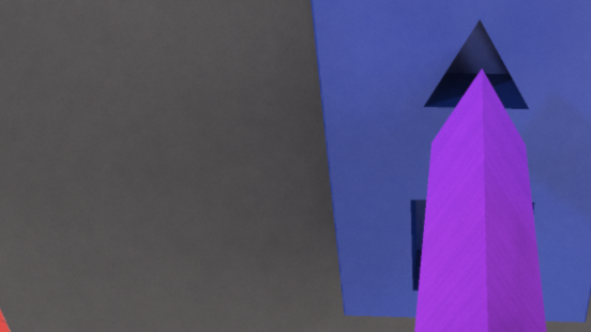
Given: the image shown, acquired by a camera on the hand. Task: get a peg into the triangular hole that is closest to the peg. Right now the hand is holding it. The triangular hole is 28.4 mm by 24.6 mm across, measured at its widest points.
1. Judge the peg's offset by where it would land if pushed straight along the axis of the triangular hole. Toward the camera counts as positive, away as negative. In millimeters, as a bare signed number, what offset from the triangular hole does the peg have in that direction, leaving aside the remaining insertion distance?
-1
